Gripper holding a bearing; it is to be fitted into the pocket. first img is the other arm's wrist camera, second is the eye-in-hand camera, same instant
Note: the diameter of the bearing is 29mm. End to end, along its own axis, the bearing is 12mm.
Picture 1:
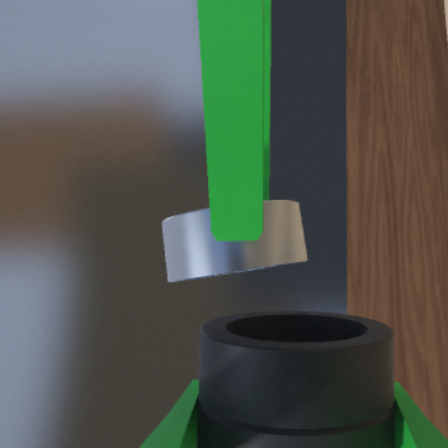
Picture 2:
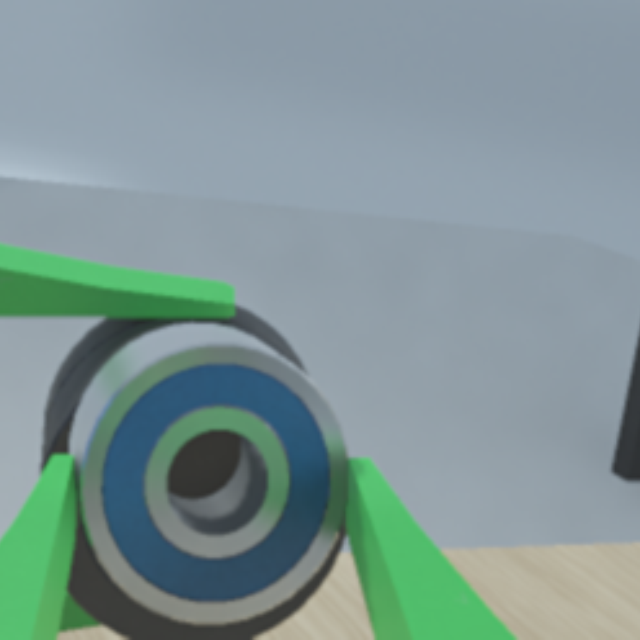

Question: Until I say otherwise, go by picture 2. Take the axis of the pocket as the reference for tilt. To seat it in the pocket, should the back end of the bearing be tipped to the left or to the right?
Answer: left
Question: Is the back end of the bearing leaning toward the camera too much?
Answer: Yes
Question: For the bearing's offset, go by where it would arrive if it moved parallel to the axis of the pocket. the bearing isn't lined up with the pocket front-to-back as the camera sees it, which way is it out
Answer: forward, toward the camera
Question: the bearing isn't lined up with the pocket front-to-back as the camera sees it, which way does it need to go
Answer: back, away from the camera
